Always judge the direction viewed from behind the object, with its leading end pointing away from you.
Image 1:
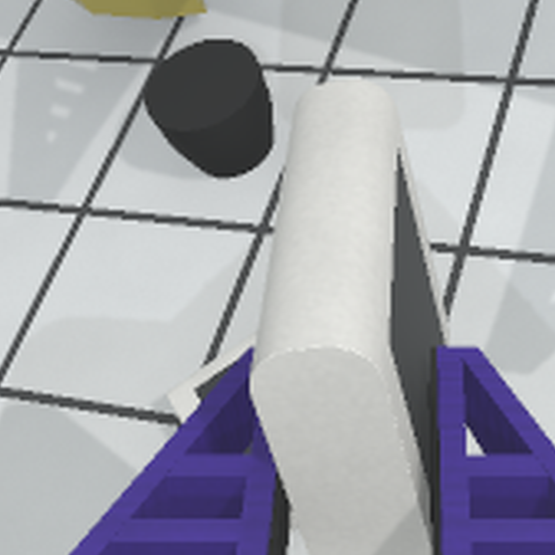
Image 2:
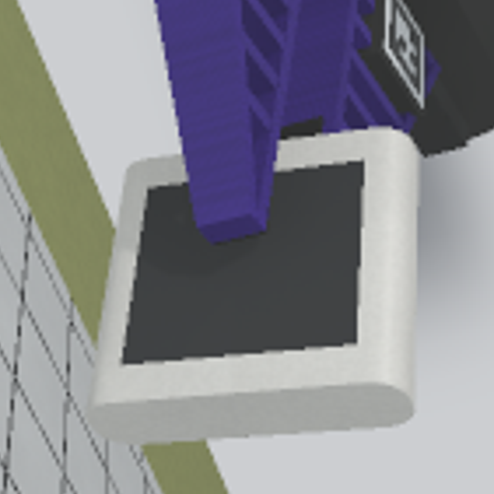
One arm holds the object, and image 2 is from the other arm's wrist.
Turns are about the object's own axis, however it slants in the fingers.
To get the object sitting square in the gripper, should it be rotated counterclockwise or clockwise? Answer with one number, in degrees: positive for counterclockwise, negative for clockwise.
-10.8
